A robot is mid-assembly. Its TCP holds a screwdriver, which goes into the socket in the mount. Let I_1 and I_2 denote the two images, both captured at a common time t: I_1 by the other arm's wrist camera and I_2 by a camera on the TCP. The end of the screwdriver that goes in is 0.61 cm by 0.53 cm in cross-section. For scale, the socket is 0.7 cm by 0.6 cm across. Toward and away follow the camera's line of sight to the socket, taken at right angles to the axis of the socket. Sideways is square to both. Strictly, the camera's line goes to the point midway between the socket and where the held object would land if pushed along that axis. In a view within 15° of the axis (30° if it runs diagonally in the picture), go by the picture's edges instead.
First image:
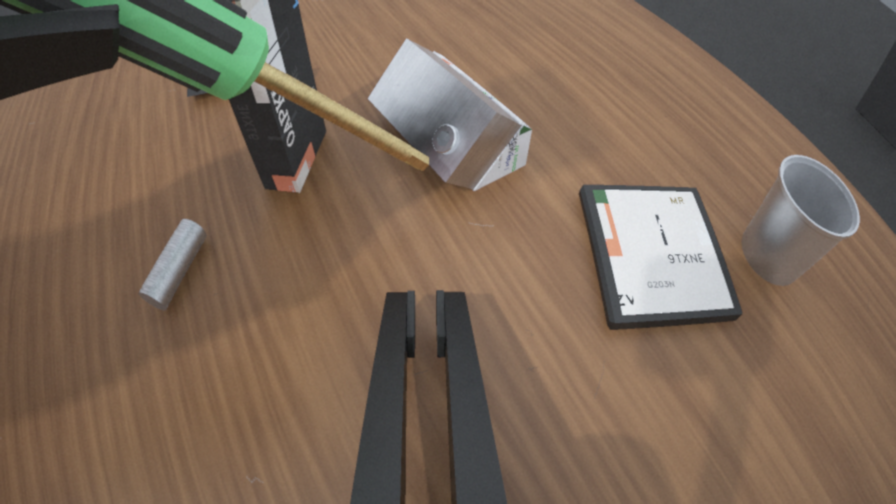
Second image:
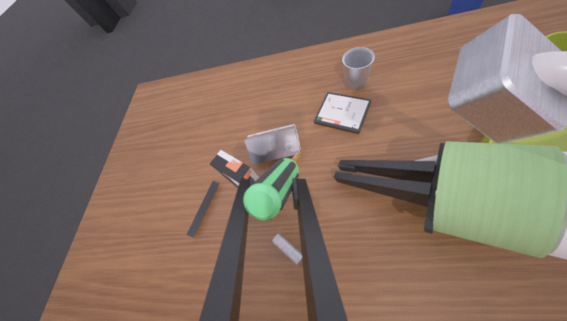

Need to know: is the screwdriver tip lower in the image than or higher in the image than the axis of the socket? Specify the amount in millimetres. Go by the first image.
11.4 mm lower

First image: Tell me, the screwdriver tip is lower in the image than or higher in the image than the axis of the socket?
Lower

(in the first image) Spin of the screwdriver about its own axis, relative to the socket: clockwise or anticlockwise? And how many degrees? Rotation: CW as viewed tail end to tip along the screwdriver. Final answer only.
4 deg clockwise

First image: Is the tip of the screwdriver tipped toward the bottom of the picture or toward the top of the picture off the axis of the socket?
Down

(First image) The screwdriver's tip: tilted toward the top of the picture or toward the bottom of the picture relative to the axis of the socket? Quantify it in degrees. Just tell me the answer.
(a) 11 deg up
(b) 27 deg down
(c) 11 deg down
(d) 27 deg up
c

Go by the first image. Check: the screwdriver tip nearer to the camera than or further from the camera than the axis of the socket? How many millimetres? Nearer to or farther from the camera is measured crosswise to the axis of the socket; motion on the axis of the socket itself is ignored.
6.7 mm nearer

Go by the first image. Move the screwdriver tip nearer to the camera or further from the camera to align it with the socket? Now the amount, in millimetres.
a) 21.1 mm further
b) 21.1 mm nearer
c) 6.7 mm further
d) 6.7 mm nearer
c

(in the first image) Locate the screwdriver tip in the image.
(423, 163)

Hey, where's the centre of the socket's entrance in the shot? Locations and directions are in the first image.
(443, 138)

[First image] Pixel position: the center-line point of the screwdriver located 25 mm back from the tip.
(376, 136)

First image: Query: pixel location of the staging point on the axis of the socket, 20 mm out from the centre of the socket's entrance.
(409, 126)

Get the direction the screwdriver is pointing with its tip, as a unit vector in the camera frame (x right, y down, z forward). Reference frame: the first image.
[0.58, 0.23, 0.78]

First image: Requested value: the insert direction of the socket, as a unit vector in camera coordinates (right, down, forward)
[0.61, 0.03, 0.79]

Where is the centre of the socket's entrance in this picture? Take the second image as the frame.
(289, 146)

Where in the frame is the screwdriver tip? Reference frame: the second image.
(299, 154)

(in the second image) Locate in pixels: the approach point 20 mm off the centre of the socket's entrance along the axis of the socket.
(288, 151)

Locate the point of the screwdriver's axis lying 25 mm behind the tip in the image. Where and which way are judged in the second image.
(295, 158)

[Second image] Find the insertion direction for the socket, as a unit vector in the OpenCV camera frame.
[0.06, -0.34, 0.94]

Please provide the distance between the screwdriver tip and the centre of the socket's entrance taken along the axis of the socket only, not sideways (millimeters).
13.9

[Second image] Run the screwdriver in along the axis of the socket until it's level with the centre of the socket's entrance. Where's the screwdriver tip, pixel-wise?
(298, 150)

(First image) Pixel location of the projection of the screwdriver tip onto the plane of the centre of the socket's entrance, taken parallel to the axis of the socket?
(447, 170)
